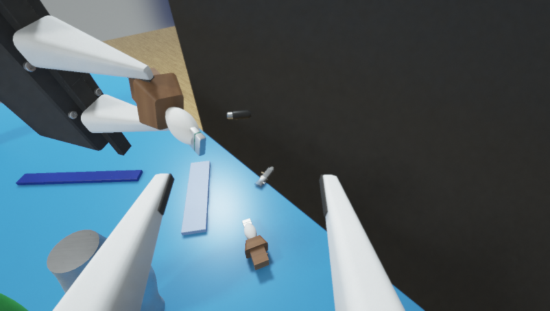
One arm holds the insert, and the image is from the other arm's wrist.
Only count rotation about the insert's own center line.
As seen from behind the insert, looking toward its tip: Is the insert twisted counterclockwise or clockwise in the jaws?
Counterclockwise

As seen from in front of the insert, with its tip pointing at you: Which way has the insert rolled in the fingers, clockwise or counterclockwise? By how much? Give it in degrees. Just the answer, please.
Clockwise, 16°
